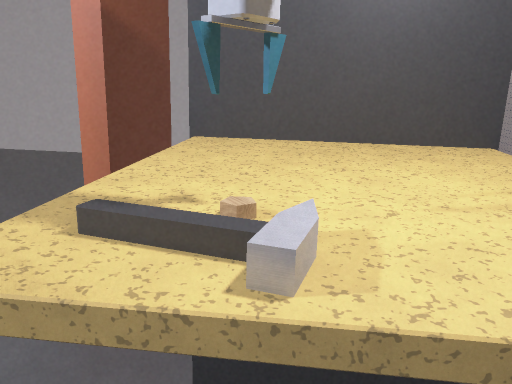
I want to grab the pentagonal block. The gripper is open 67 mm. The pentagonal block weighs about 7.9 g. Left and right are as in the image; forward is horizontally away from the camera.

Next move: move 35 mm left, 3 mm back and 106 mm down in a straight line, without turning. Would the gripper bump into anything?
No
